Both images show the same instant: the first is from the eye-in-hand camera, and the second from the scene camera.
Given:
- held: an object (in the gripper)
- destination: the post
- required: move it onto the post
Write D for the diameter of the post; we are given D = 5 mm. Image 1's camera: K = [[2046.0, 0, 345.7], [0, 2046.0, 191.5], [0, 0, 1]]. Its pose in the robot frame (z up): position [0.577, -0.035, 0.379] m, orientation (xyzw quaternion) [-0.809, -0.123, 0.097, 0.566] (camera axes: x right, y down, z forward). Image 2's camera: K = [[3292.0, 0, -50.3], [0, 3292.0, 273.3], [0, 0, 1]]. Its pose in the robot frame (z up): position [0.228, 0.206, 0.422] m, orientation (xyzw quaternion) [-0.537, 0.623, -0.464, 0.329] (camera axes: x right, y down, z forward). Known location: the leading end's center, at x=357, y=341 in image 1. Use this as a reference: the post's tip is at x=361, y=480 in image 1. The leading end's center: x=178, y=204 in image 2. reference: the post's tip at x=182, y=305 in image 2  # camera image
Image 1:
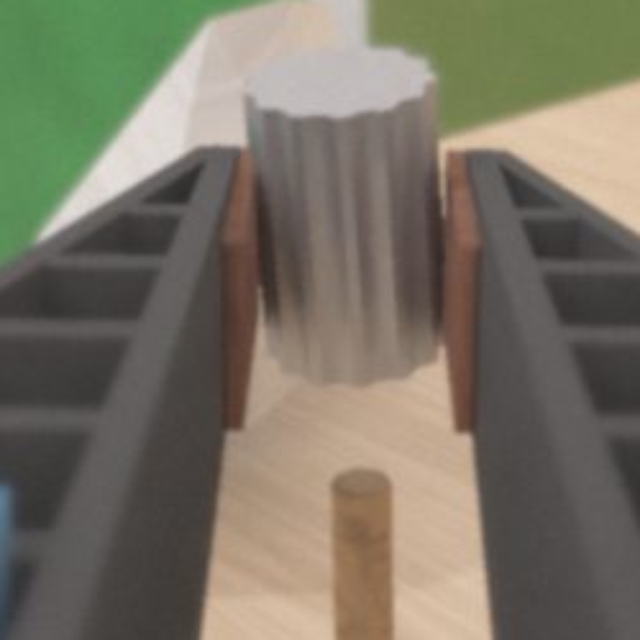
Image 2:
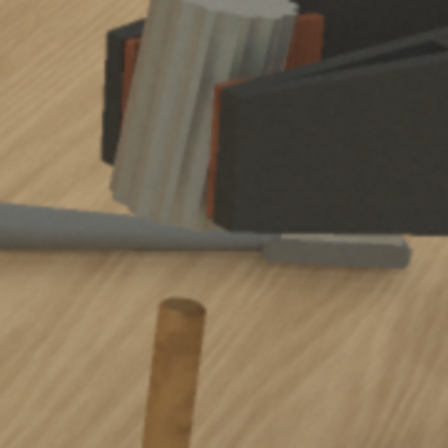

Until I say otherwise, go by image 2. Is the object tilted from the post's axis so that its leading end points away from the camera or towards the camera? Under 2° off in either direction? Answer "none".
none
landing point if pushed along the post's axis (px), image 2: x=166, y=307
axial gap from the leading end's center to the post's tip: 11.3 mm
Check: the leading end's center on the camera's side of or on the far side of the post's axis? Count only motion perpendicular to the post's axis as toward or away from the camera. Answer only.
camera's side
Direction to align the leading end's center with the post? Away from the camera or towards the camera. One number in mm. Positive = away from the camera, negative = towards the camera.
1.3
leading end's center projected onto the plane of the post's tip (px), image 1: x=360, y=468
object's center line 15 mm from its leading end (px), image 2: x=210, y=66
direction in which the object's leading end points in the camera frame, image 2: [-0.19, 0.92, 0.35]
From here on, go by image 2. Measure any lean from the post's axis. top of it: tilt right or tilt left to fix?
left
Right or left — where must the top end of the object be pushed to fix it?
It must be pushed to the left.
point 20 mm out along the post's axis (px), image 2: x=205, y=122
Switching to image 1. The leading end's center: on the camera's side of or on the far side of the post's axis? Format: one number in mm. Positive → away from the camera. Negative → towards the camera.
2.1
